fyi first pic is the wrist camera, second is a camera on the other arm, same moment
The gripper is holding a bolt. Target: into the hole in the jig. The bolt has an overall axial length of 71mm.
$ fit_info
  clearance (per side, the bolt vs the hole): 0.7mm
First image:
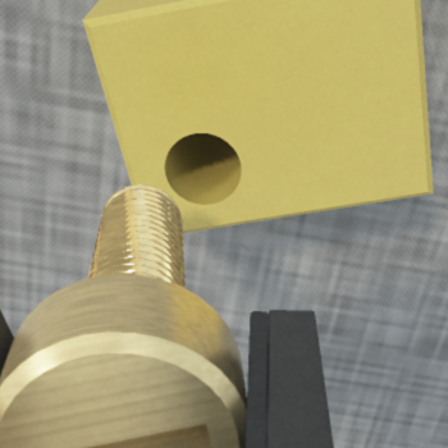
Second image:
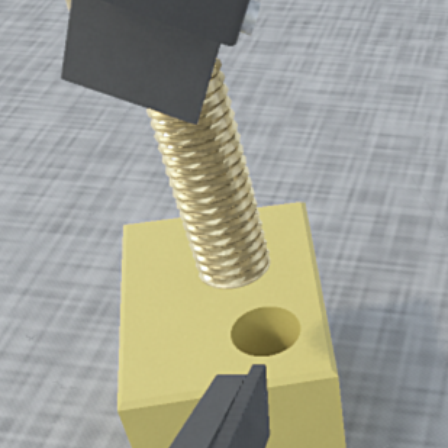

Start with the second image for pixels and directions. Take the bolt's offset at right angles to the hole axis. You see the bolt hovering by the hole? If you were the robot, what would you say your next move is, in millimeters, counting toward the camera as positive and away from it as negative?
-8.7 mm
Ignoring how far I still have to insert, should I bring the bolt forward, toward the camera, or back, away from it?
I should bring it back.
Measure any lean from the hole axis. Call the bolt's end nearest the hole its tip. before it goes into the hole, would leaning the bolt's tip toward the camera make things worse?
yes
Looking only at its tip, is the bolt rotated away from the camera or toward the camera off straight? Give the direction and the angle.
Toward the camera, 7°
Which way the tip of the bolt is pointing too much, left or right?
It points too much to the right.
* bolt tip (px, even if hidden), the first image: (142, 222)
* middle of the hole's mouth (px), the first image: (203, 169)
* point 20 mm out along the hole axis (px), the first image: (195, 209)
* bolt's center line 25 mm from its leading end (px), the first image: (136, 278)
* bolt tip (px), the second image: (235, 268)
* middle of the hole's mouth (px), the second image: (265, 330)
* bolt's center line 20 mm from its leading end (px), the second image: (213, 189)
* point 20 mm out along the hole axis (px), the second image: (254, 271)
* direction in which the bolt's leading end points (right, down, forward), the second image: [0.10, 0.76, 0.64]
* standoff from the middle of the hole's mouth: 29.4 mm
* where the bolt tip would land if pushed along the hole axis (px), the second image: (254, 359)
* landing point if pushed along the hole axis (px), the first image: (160, 162)
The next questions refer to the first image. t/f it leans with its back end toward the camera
true
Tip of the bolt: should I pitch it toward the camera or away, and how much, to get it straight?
Toward, 7°
